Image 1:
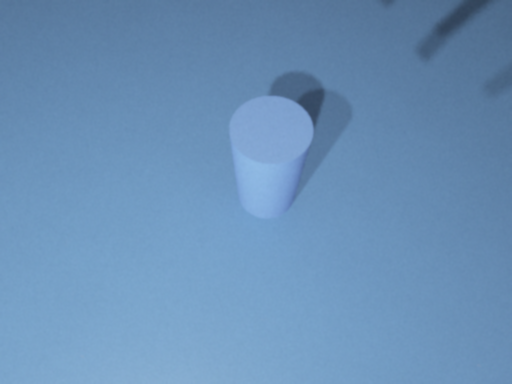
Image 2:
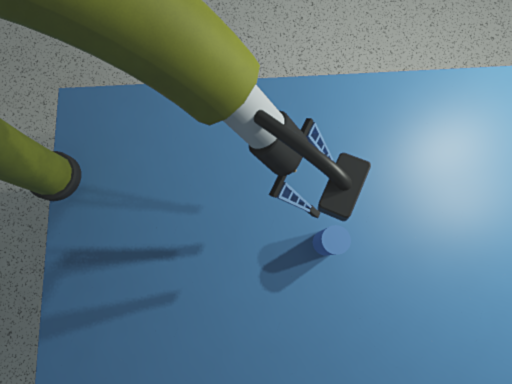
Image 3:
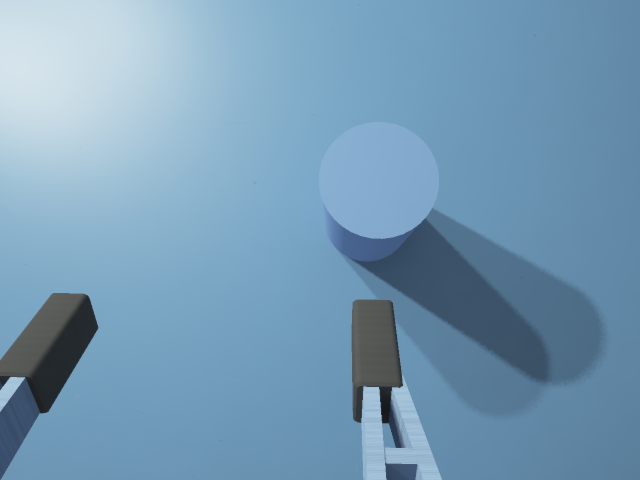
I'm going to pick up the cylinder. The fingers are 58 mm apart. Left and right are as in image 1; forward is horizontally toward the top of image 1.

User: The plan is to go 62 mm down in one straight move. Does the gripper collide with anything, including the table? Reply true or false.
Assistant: false
